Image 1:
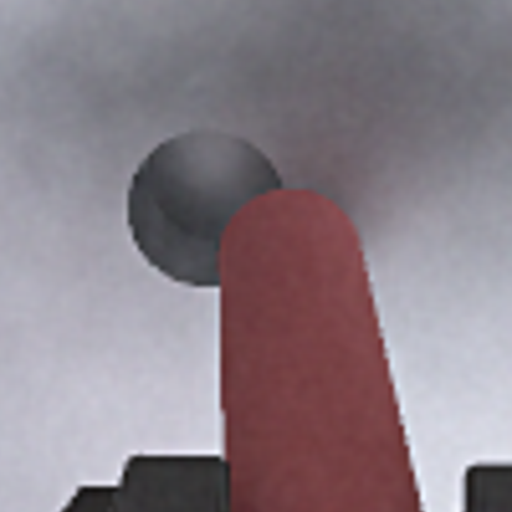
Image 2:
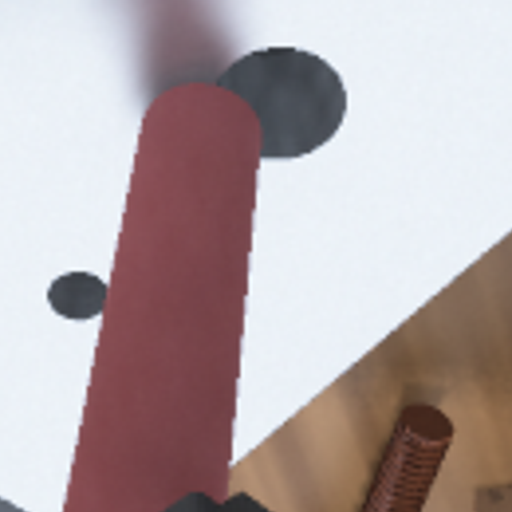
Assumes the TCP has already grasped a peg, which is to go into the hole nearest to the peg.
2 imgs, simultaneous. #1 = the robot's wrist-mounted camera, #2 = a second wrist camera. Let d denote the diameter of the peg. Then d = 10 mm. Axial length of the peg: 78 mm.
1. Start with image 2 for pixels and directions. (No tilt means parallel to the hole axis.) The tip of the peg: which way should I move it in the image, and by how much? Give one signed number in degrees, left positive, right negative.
6°
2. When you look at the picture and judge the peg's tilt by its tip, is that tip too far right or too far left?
The tip is too far right.
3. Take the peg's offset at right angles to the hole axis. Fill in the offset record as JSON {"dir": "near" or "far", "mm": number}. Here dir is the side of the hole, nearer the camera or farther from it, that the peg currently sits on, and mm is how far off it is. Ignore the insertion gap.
{"dir": "far", "mm": 1.4}
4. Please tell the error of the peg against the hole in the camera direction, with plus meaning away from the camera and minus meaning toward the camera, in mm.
+1.4 mm
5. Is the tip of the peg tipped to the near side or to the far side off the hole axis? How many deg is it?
2° to the far side
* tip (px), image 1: (290, 257)
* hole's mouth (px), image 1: (206, 209)
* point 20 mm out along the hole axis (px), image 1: (186, 268)
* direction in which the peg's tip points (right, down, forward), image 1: [0.02, -0.32, 0.95]
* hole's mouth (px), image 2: (278, 104)
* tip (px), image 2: (200, 135)
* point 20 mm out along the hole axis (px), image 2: (296, 257)
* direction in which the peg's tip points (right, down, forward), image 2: [0.10, -0.52, 0.85]
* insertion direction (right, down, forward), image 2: [-0.01, -0.54, 0.84]
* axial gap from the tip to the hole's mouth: 1.5 mm
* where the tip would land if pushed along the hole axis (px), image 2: (200, 124)
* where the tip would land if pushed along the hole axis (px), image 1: (290, 253)
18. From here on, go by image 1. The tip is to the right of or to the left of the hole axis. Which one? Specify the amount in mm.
6.0 mm right
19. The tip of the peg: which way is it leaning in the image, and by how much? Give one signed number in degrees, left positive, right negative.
4°
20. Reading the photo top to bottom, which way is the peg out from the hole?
Toward the bottom
